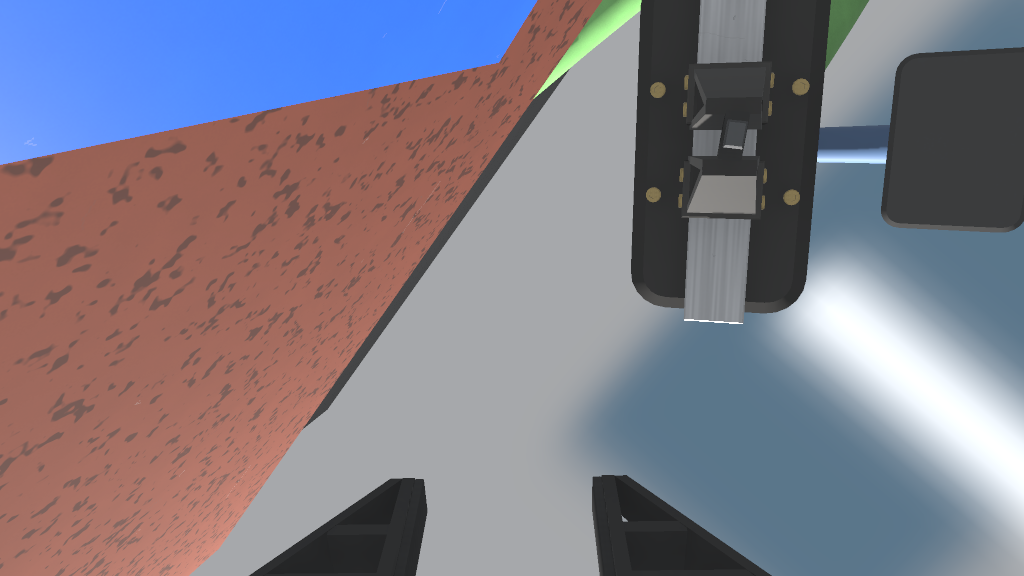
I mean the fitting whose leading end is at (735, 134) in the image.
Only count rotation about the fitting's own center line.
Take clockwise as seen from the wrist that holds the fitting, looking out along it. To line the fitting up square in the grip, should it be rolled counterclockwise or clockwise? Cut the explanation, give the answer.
clockwise
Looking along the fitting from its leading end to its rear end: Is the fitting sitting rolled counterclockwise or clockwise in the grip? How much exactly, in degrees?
7 deg clockwise
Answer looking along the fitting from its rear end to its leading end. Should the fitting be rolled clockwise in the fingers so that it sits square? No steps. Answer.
yes
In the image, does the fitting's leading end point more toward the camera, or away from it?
toward
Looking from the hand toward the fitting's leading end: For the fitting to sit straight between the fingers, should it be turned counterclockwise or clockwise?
clockwise
